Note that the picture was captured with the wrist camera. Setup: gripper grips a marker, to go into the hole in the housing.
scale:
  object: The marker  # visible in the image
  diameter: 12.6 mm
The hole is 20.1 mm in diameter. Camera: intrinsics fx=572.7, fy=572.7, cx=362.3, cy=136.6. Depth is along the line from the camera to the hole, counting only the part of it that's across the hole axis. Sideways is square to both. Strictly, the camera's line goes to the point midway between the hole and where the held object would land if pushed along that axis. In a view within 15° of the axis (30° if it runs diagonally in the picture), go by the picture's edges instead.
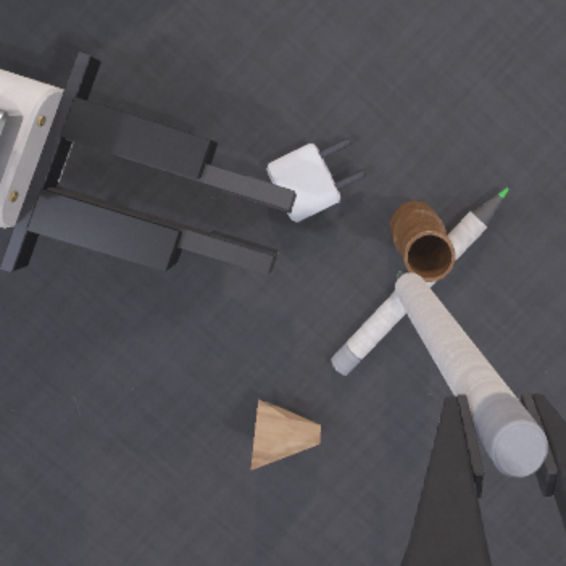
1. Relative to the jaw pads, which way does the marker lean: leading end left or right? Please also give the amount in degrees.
Left, 6 degrees

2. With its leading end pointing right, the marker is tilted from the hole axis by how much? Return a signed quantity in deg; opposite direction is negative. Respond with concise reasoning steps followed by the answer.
Leading end at (399, 272)
50 mm back along its center line: (425, 310)
If it were straight, that would be at (411, 315)
The difference has a component of 15.0 px right
At about 2.77 px/mm, that's 15.0 / 2.77 = 5.4 mm
Its rear end leans asin(5.4 / 50) = 6° that way, so its leading end points left
Final answer: -6
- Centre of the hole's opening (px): (429, 256)
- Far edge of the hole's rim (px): (437, 277)
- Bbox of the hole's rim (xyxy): [407, 234, 451, 278]
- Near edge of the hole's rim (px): (422, 236)
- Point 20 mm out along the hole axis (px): (436, 270)
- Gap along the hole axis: 2.1 mm
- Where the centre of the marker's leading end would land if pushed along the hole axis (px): (399, 270)
